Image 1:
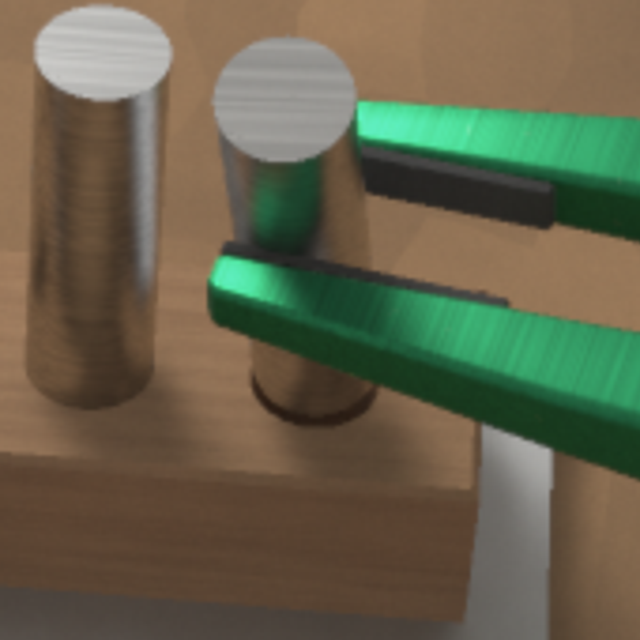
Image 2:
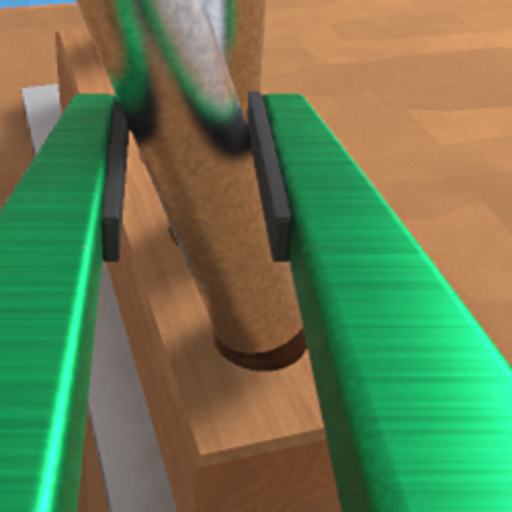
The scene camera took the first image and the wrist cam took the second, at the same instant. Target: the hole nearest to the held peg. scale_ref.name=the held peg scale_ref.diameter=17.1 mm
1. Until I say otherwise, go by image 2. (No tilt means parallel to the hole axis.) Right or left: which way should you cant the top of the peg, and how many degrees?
Right, 19 degrees

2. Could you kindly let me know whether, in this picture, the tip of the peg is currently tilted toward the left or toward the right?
The tip is tilted toward the right.

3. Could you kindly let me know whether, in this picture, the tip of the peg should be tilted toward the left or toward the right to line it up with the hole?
The tip should be tilted toward the left.
